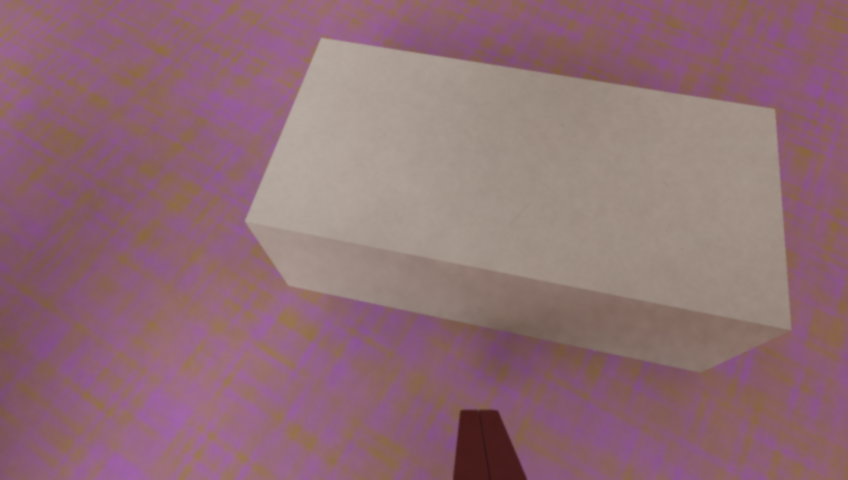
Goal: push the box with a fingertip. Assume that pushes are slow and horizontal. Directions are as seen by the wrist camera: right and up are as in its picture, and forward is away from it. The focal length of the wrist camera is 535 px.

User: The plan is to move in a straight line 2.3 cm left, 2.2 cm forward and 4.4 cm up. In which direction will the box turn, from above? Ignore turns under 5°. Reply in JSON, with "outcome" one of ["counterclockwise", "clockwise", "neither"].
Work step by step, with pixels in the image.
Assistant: The push goes from (477, 426) to (370, 203).
In the image, it goes mostly up.
The center of mass is at (510, 204). Projected to the push's height, it's at (508, 213).
The push's line passes left of the center of mass.
Pushing up, left of the center of mass, turns it clockwise.
Answer: {"outcome": "clockwise"}
